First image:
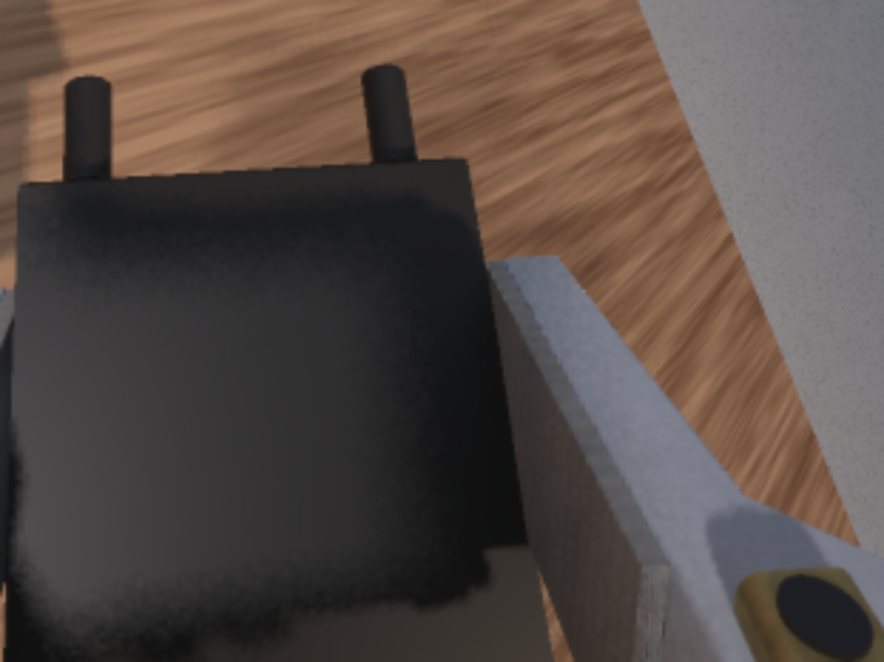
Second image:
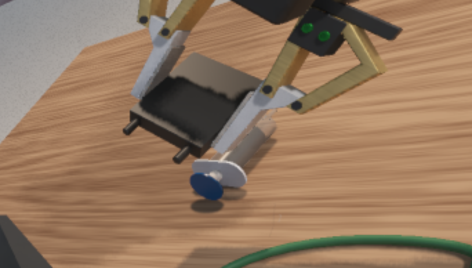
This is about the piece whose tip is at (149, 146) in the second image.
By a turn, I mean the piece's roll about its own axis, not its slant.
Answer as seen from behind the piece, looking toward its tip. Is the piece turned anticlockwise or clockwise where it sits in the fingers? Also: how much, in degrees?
8° clockwise

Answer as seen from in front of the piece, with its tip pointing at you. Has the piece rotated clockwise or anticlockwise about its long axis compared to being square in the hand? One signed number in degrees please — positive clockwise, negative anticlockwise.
-8

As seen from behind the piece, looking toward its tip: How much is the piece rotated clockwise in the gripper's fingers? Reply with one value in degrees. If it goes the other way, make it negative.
8

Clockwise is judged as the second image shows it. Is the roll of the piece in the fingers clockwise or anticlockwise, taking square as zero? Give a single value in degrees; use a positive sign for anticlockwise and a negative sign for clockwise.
8
